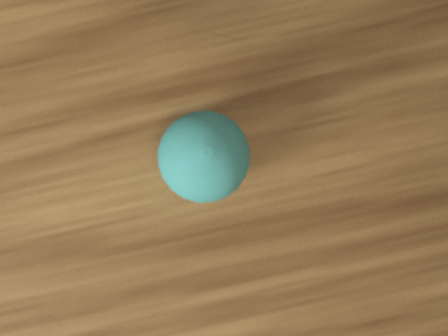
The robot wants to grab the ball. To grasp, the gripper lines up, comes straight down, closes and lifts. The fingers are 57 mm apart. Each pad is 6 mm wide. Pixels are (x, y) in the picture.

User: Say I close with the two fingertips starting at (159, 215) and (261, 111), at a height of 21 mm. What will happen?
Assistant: It's held firmly, and lifts cleanly.
